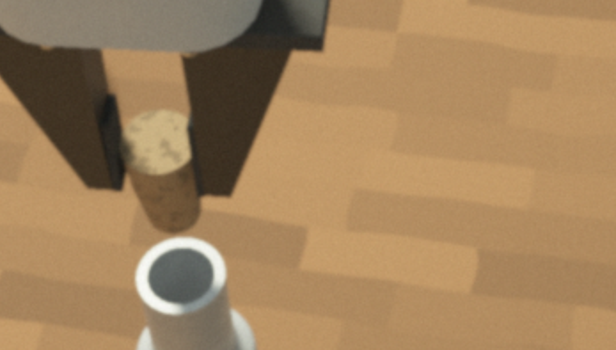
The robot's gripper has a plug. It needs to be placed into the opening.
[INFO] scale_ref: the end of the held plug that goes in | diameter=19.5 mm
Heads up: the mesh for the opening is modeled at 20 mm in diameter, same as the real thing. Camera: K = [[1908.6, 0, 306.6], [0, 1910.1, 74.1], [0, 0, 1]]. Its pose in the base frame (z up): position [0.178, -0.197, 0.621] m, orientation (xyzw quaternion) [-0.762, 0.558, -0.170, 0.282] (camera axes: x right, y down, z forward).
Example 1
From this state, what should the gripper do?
Tilt the plug's back end 2.9 degrees further from the camera, pivoting on its tip. Shift the plug 2 mm to the left and 5 mm nearer to the camera. Then guide it straight in.
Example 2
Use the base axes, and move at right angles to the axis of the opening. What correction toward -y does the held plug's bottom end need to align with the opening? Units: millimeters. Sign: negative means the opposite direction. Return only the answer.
1
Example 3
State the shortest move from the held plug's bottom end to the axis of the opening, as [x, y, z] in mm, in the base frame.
[-5.3, -1.0, 0.0]
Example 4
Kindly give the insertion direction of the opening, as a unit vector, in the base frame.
[0.00, 0.00, -1.00]
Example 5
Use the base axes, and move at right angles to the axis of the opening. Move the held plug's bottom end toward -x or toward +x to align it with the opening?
-x
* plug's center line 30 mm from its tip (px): (160, 153)
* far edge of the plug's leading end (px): (170, 188)
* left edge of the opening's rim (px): (147, 282)
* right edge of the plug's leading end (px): (200, 205)
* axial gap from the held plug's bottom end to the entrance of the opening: 25 mm
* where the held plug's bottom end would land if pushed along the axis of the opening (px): (184, 259)
